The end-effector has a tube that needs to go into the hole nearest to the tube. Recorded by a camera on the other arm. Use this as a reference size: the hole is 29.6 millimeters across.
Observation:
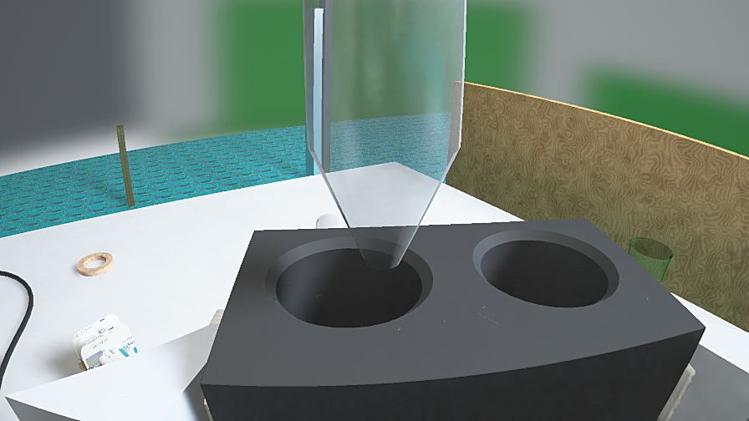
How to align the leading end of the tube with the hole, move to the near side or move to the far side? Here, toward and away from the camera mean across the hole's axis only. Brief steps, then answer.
Leading end at [382, 260], hole at [348, 274]
Gap along the axis ≈ 2.8 mm
Pushed straight in, it lands at [382, 272]
Its miss has a component of 1.8 px to the far side
Scale that way ≈ 2.64 px/mm
Offset = 1.8 / 2.64 = 0.7 mm
Answer: near side

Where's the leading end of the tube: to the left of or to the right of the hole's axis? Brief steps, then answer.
Leading end at [382, 260], hole at [348, 274]
Gap along the axis ≈ 2.8 mm
Pushed straight in, it lands at [382, 272]
Its miss has a component of 33.7 px right
Scale that way ≈ 5.0 px/mm
Offset = 33.7 / 5.0 = 6.7 mm
Answer: right
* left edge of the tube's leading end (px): [365, 261]
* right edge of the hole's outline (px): [422, 273]
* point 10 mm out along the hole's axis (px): [347, 229]
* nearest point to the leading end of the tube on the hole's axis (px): [348, 262]
